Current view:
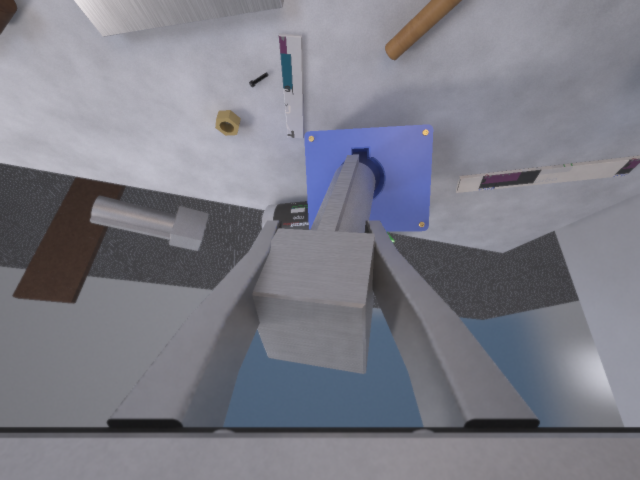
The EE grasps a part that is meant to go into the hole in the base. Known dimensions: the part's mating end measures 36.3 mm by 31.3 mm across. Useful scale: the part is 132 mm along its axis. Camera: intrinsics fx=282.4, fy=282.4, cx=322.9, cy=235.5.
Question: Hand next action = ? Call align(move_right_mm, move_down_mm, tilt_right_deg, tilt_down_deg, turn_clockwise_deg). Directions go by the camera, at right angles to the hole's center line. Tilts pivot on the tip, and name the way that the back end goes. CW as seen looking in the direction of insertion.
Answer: align(5.1, -1.3, 6, -24, -1)
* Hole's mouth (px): [360, 179]
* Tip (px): [354, 181]
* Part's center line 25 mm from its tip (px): [349, 198]
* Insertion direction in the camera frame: [0.12, -0.23, 0.97]
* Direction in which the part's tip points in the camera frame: [0.22, -0.60, 0.77]
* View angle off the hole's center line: 2°

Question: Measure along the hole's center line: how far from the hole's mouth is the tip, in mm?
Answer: Hard to tell from nearly end-on: probably 0 to 22 mm. A look from the side would settle it.
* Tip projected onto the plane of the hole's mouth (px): [354, 181]
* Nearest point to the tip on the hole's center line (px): [360, 179]
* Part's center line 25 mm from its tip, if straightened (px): [353, 183]
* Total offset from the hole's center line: 5 mm
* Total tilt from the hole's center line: 25°
